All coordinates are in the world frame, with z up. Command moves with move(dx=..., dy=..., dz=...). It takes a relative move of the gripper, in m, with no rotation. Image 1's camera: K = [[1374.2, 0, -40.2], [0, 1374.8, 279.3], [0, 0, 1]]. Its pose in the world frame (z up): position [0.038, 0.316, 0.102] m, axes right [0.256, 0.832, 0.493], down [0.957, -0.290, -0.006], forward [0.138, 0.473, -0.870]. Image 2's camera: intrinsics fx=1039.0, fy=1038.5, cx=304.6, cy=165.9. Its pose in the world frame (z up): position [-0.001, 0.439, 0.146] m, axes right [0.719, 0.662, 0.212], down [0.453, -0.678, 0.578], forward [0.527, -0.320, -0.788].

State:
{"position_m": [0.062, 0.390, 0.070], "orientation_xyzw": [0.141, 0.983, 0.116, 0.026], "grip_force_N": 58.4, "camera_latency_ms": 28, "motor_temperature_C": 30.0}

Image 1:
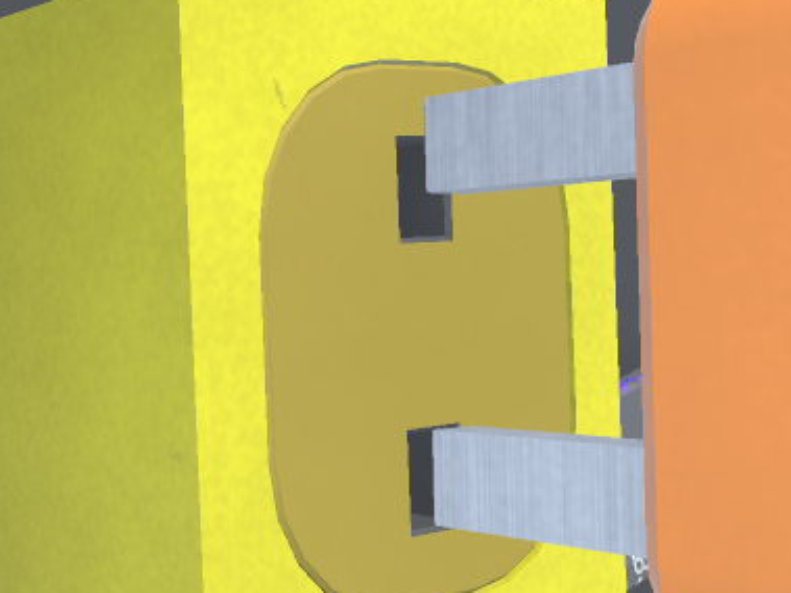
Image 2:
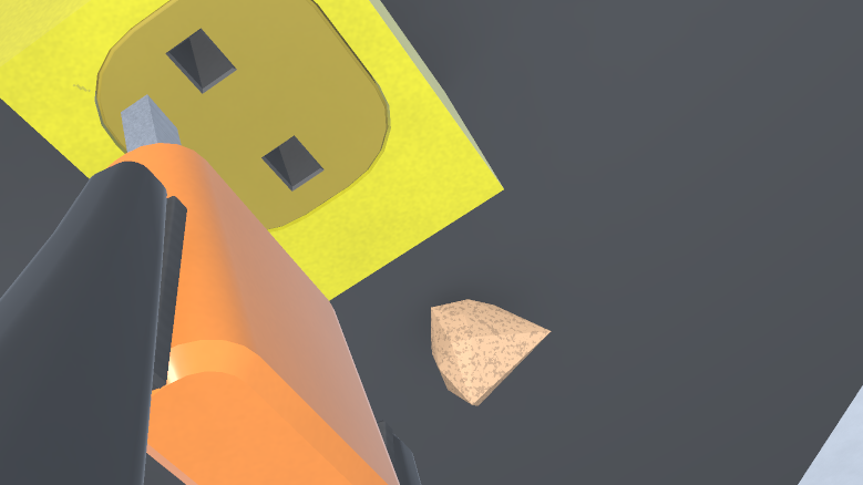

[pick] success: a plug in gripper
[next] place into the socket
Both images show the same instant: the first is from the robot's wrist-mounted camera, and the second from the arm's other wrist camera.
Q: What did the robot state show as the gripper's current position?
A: [0.062, 0.390, 0.070]
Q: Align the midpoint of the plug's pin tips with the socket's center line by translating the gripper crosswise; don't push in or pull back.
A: move(dx=0.004, dy=0.007, dz=0.000)
